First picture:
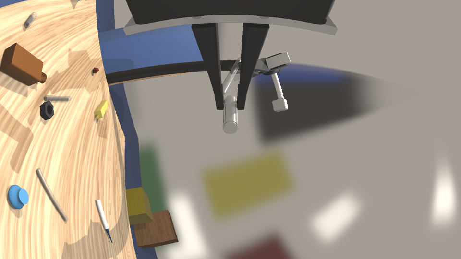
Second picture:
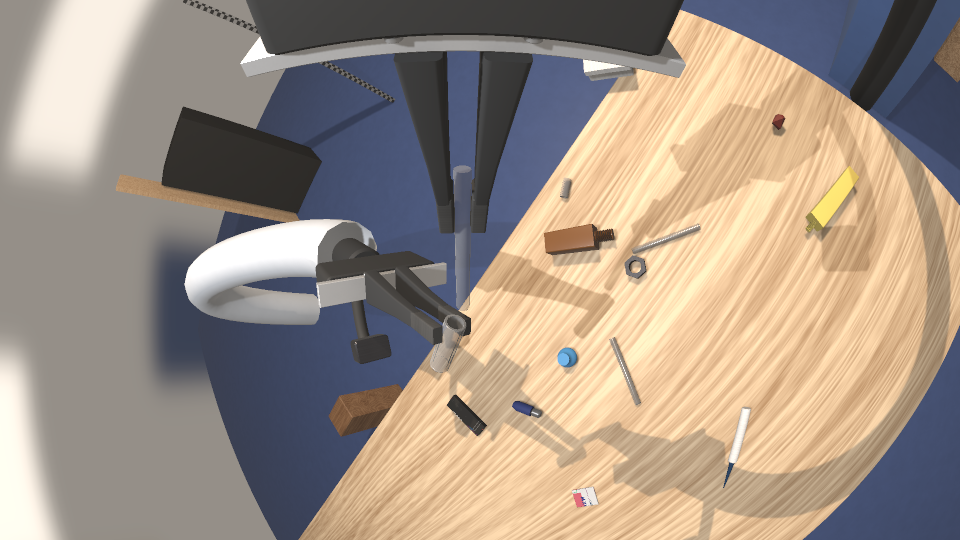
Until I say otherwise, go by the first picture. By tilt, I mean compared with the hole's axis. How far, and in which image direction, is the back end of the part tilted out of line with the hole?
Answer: 15° to the right

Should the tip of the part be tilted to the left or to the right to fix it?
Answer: The tip should be tilted to the right.

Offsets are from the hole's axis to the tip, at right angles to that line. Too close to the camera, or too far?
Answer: Too close.

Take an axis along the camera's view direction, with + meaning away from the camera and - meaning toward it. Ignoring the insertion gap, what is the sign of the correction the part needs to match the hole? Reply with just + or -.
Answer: +

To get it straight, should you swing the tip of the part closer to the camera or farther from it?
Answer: closer

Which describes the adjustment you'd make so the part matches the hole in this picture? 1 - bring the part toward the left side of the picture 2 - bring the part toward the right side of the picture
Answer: 2
